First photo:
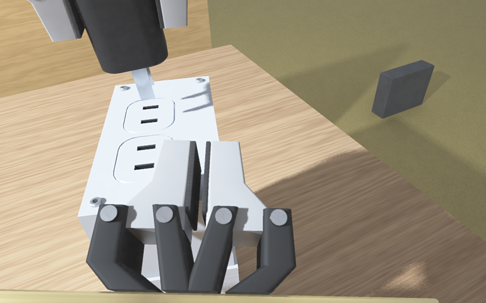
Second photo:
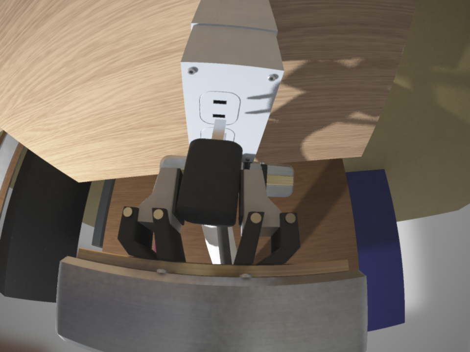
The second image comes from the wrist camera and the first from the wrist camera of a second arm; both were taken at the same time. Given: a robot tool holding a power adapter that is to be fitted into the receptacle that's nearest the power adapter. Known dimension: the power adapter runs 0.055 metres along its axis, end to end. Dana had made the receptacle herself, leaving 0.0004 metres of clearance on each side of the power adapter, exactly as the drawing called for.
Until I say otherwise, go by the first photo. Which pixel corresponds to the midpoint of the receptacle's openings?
[150, 114]
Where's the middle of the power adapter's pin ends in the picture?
[148, 92]
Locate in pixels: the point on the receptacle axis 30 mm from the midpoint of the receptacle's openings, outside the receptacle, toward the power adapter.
[136, 56]
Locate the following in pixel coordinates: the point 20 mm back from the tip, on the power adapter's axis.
[135, 52]
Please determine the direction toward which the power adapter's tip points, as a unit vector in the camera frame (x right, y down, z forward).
[0.11, 0.75, 0.65]
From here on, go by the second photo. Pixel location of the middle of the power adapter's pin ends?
[221, 126]
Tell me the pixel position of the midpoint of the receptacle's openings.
[219, 109]
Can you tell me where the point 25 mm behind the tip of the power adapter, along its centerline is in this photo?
[215, 163]
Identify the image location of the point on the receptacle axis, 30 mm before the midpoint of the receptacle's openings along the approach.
[216, 150]
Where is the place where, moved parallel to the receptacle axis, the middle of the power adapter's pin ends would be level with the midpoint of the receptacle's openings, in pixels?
[222, 110]
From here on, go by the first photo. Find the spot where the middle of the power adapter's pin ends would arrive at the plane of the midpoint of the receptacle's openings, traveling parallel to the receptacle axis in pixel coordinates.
[153, 115]
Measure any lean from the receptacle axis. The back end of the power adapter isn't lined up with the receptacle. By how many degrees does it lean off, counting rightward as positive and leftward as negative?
-4.5°
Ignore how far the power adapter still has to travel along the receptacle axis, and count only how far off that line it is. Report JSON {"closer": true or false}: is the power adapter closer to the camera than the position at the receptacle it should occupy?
{"closer": true}
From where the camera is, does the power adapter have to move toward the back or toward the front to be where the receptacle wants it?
back
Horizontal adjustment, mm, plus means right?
-1.6 mm
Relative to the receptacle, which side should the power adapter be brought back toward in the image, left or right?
Left
